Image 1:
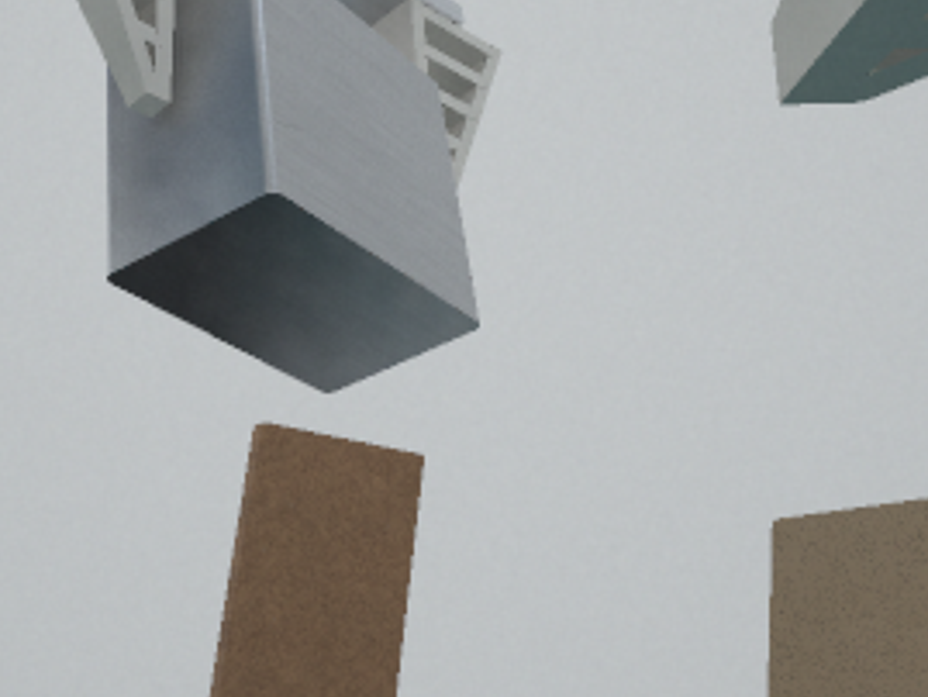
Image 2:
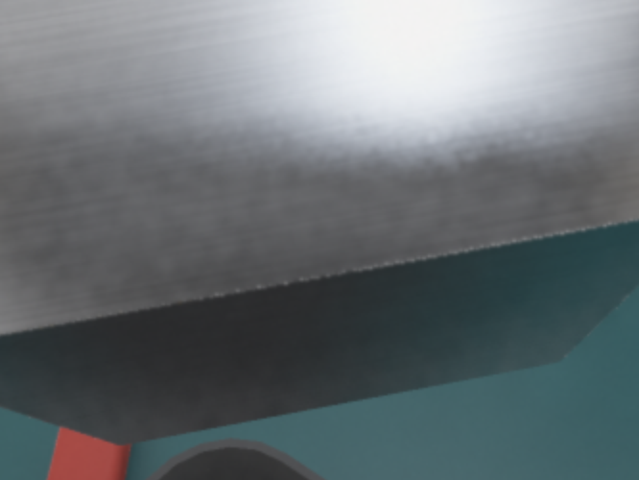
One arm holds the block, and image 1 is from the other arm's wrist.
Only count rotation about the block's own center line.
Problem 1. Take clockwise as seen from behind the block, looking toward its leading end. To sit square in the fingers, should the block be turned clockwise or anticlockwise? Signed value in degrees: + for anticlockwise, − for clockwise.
-10.0

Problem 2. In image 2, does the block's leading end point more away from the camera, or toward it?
away

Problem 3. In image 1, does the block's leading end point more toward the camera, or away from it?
toward

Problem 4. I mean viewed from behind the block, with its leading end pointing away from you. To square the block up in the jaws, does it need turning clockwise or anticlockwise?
clockwise

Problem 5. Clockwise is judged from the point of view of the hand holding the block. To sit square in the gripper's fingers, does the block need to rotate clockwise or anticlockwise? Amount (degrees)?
clockwise, 10.0°
